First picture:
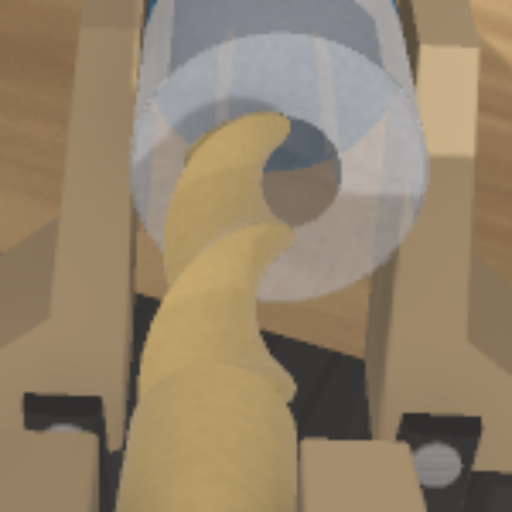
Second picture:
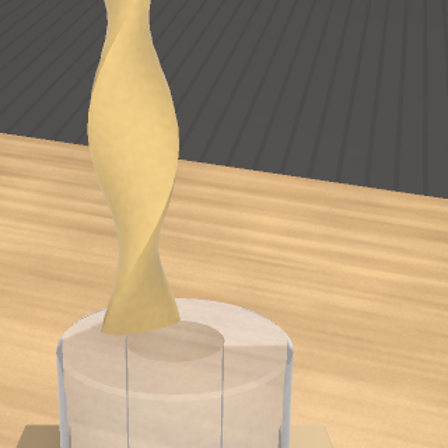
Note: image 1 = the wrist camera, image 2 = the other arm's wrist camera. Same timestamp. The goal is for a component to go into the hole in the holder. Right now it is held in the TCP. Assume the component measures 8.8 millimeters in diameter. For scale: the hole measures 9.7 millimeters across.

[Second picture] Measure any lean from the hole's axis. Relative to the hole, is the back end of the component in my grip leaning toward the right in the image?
No
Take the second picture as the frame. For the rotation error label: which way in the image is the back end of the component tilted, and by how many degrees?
Left, 1.9°
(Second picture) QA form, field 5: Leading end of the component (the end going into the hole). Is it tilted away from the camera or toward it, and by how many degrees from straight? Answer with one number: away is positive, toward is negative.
-6.7°
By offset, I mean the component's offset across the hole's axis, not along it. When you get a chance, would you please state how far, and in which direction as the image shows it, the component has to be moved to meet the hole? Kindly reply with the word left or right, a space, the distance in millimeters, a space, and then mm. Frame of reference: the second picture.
right 3 mm
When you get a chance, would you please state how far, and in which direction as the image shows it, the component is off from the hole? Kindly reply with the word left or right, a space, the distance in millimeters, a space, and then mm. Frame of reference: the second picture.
left 3 mm
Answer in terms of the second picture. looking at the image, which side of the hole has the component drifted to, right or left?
left
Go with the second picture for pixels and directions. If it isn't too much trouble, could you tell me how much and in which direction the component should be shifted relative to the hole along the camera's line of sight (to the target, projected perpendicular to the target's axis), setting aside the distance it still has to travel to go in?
3 mm toward the camera
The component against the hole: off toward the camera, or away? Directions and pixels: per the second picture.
away
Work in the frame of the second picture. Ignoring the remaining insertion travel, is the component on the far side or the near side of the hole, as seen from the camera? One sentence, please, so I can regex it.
It is on the far side.
